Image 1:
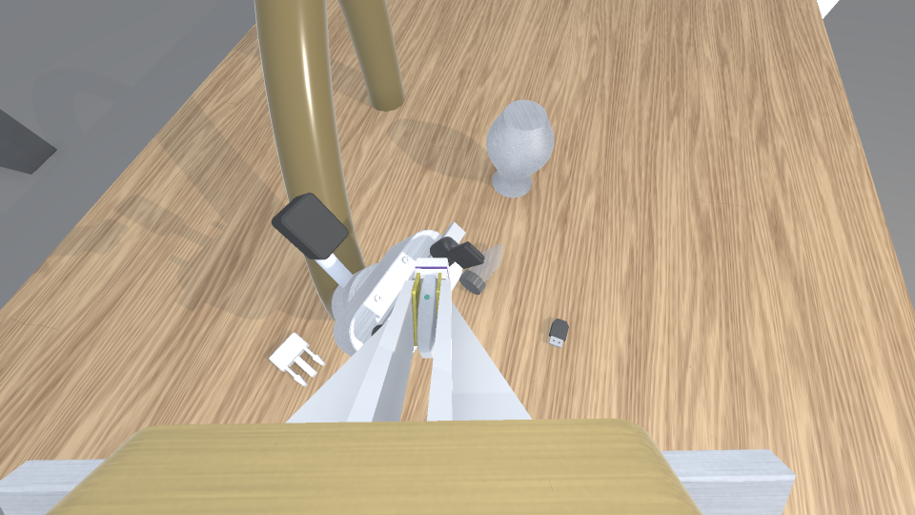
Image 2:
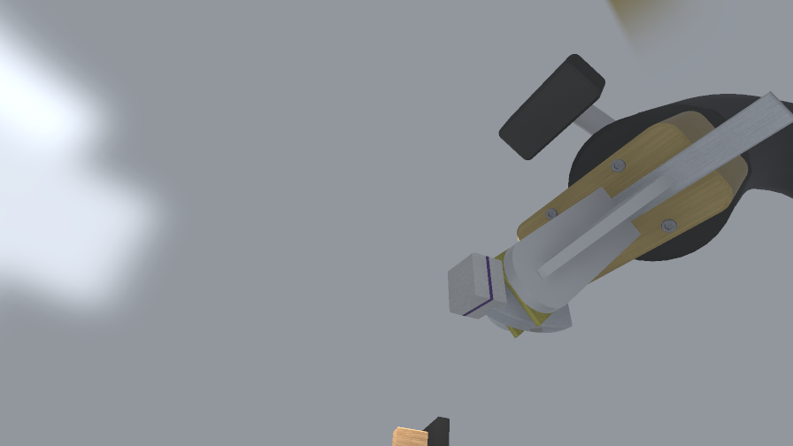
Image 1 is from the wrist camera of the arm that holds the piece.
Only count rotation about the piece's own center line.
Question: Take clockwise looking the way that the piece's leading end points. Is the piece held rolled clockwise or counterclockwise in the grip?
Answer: counterclockwise
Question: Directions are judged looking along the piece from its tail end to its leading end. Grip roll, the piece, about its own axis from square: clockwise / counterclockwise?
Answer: counterclockwise
